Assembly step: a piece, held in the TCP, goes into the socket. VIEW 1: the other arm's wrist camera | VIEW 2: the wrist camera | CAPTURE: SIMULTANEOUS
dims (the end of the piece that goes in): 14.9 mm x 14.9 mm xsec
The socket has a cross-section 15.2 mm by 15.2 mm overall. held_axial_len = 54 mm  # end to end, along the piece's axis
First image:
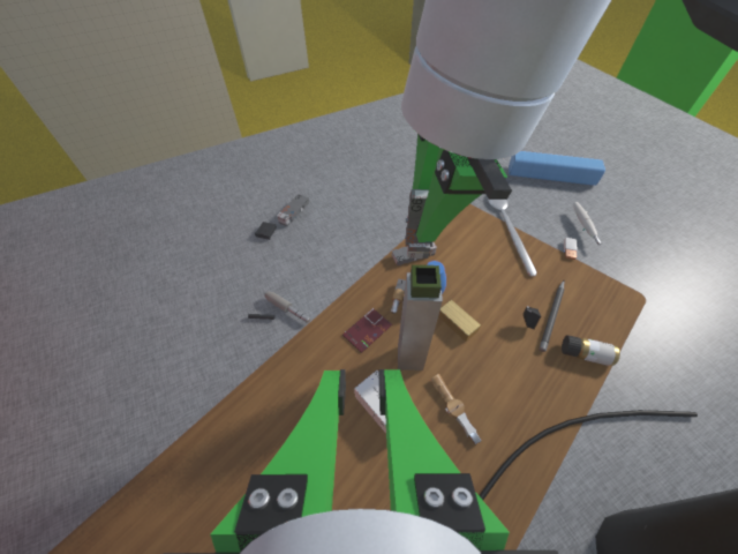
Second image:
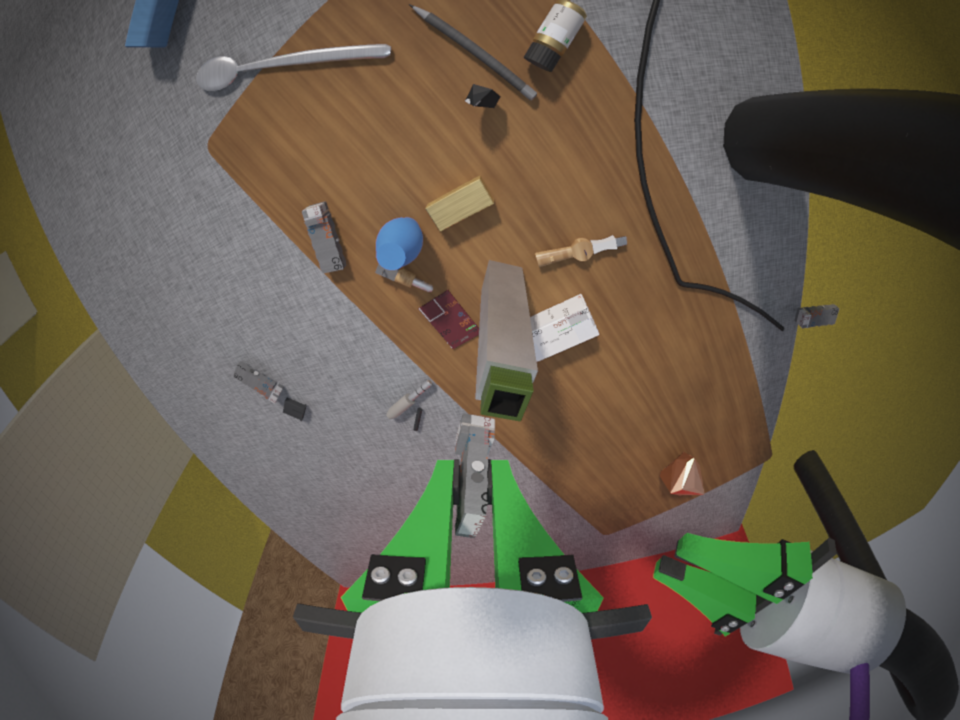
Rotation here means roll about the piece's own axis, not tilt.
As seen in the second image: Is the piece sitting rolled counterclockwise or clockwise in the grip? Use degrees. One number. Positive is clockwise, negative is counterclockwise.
13
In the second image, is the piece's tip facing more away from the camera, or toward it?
Away
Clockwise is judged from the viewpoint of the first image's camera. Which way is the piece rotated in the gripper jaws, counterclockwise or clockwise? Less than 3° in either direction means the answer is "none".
Clockwise
